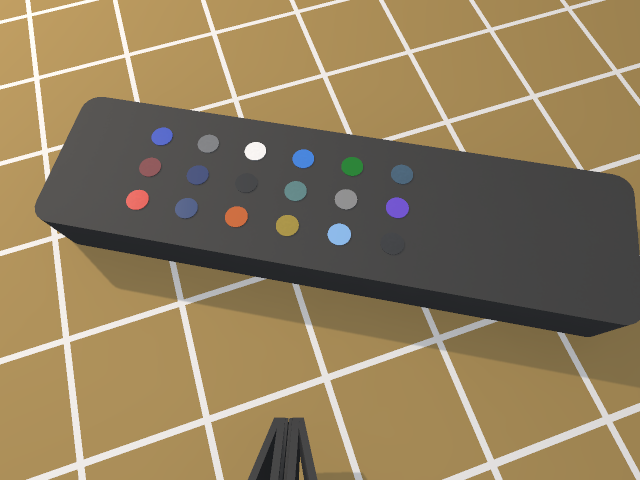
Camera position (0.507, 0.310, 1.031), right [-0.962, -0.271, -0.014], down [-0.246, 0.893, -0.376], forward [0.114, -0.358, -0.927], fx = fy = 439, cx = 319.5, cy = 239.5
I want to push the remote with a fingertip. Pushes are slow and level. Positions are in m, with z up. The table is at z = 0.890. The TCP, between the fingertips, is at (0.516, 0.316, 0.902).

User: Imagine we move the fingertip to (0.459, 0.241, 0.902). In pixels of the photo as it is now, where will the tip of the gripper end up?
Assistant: (528, 237)

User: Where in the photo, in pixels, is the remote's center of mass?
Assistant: (332, 211)

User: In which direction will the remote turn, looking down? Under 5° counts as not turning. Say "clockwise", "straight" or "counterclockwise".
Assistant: counterclockwise
